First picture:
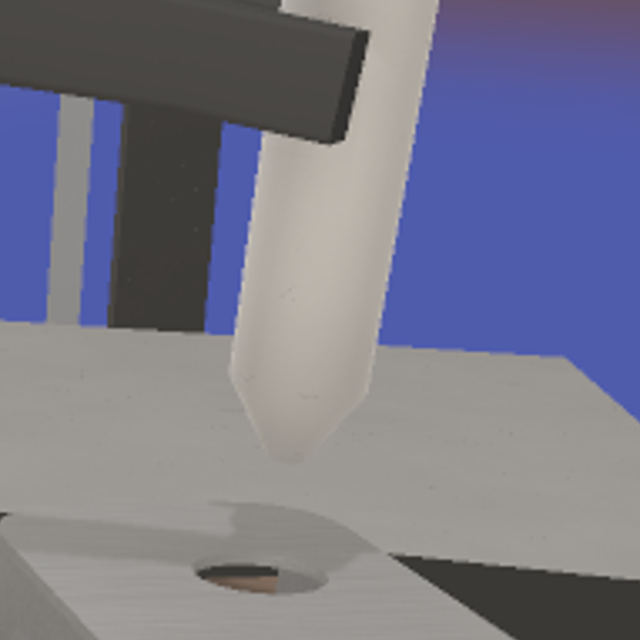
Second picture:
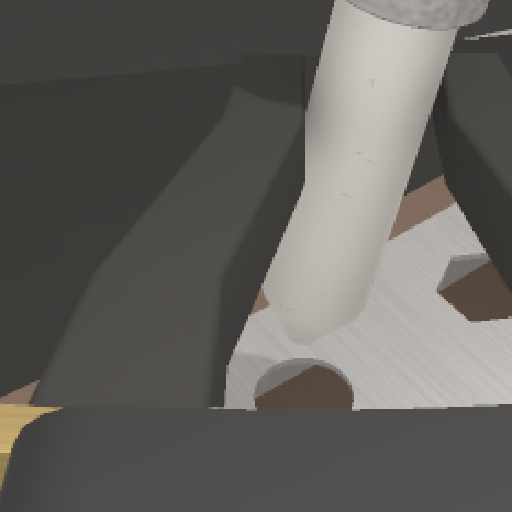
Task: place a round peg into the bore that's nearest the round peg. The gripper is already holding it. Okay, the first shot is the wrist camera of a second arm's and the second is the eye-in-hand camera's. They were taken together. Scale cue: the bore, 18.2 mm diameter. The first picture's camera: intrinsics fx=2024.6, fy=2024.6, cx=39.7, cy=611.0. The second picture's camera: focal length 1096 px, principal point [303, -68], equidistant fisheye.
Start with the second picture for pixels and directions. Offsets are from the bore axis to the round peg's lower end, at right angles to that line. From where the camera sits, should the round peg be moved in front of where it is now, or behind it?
in front
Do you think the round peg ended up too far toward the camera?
No
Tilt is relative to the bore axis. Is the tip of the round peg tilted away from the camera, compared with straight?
No
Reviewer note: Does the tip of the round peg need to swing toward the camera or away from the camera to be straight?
The tip needs to swing 5° away from the camera.
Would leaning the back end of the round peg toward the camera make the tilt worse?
No
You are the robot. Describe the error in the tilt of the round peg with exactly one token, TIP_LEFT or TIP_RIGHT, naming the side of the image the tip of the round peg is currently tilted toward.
TIP_LEFT
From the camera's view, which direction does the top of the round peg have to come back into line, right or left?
Left
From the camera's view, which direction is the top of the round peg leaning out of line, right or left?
Right
